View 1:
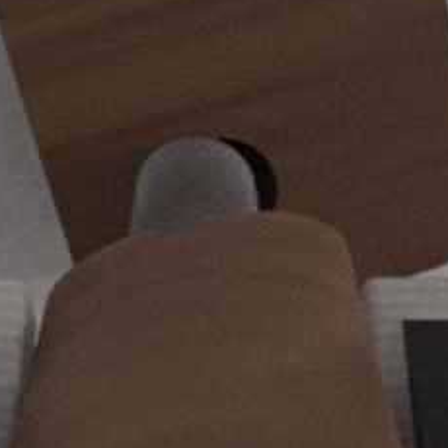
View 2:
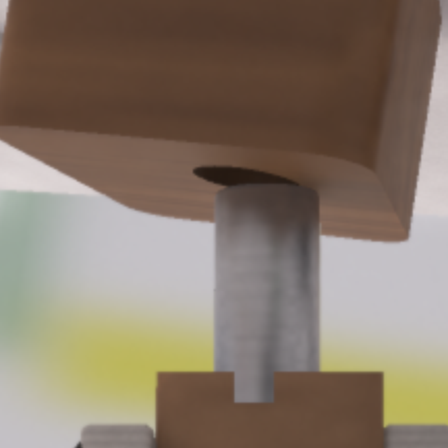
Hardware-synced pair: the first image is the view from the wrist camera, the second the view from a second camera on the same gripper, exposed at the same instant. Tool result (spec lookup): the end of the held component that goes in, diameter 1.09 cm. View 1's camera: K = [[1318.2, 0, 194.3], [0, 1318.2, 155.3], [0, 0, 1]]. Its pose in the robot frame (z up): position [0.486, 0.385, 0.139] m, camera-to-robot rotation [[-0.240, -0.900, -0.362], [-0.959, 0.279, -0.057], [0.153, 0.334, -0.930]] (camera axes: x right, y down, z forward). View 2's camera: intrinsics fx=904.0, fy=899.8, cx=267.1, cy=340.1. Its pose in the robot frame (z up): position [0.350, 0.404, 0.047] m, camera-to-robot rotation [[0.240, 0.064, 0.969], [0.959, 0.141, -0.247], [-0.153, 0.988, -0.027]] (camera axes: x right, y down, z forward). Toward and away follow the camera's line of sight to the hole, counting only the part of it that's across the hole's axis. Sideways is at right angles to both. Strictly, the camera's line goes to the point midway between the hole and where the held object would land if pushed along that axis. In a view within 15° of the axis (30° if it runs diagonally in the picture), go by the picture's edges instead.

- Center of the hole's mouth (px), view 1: (217, 196)
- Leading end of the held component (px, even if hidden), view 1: (195, 191)
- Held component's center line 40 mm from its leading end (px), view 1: (195, 430)
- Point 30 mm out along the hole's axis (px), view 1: (289, 350)
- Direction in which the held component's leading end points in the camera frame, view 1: [0.00, -0.34, 0.94]
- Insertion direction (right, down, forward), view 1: [-0.15, -0.33, 0.93]
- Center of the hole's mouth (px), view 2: (247, 180)
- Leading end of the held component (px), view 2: (267, 193)
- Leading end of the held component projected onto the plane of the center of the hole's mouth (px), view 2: (268, 185)
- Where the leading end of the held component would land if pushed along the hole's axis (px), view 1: (193, 188)
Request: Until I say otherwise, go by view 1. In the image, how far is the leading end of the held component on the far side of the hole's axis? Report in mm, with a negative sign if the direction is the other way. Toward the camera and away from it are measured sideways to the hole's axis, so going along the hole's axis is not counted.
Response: -2
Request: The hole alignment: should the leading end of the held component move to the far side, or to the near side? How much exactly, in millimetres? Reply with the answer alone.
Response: Far side, 2 mm
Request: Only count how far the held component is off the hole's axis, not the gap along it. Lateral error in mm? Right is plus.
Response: -2 mm
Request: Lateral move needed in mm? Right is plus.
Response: 2 mm
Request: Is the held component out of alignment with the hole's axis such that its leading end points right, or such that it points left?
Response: Right
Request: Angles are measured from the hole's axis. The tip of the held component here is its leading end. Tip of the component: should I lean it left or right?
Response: Left.
